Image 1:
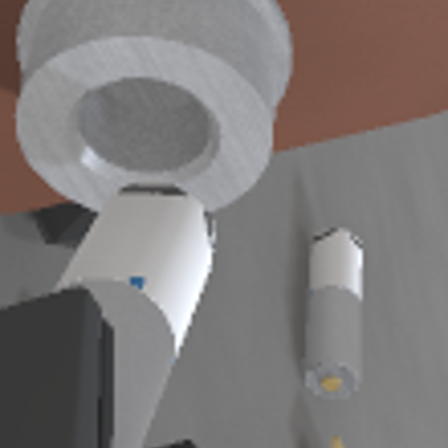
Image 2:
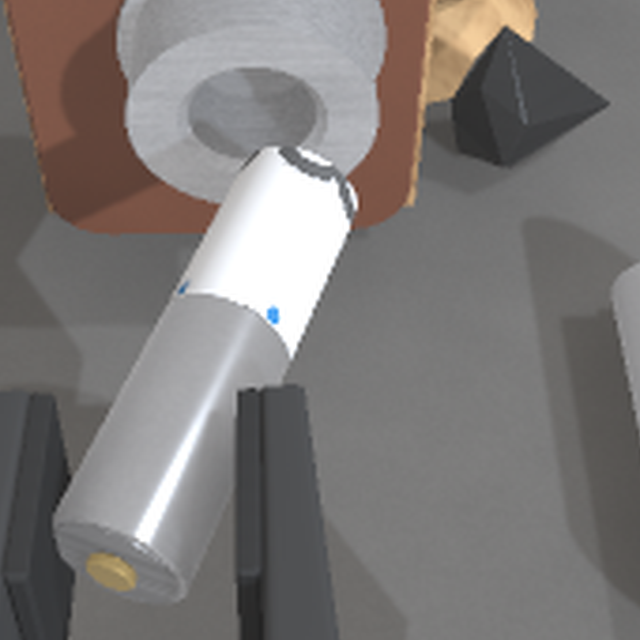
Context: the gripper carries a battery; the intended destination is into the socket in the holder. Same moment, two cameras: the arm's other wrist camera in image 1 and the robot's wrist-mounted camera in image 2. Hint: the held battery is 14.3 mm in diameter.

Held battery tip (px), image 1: (157, 235)
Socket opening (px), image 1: (143, 134)
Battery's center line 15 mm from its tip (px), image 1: (125, 300)
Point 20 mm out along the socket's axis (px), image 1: (126, 262)
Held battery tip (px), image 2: (299, 189)
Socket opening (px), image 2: (252, 123)
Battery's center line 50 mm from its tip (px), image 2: (114, 565)
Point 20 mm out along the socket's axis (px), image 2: (253, 248)
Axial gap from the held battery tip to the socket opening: 12 mm
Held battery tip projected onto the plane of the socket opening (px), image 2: (296, 119)
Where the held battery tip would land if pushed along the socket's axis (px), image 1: (165, 163)
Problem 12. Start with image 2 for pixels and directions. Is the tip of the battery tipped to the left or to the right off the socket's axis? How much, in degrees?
Right, 22 deg
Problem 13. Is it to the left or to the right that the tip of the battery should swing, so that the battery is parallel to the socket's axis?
Left
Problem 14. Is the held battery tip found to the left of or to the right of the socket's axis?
Right
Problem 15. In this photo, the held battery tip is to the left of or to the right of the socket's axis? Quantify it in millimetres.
Right, 5 mm
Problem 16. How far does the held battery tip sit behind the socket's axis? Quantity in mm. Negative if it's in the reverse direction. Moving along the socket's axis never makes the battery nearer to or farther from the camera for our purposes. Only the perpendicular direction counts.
0
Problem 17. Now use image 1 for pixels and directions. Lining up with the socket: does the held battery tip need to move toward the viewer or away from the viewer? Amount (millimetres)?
Toward, 5 mm
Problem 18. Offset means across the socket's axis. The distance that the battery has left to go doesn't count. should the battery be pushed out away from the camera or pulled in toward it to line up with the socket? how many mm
pulled in toward the camera, 5 mm
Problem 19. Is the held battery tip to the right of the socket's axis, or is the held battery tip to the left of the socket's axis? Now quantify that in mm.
Right, 3 mm
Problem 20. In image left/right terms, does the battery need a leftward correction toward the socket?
Yes
